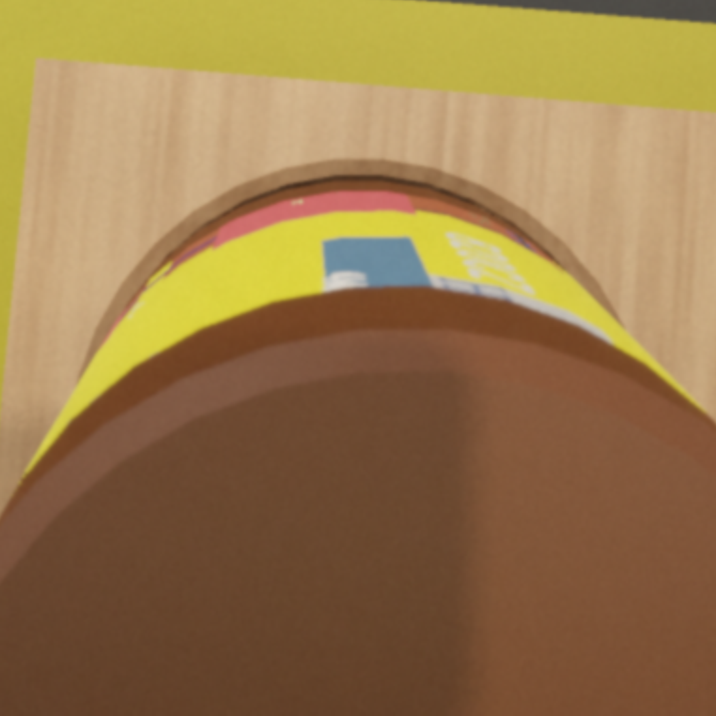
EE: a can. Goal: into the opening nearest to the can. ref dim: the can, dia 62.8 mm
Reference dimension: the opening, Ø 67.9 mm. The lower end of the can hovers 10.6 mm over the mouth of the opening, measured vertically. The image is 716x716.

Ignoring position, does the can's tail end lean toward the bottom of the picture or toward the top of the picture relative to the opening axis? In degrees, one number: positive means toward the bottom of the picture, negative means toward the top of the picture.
6.6
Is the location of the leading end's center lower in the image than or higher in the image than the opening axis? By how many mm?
higher, 2 mm
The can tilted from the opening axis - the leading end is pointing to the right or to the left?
left
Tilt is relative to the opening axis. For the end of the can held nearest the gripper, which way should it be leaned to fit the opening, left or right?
left
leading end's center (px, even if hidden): [357, 451]
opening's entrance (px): [360, 452]
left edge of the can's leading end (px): [101, 452]
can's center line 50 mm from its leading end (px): [383, 660]
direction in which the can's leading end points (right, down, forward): [-0.01, -0.02, 1.00]
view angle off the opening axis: 11.6°
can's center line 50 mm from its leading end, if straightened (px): [362, 585]
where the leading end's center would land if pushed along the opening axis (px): [357, 433]
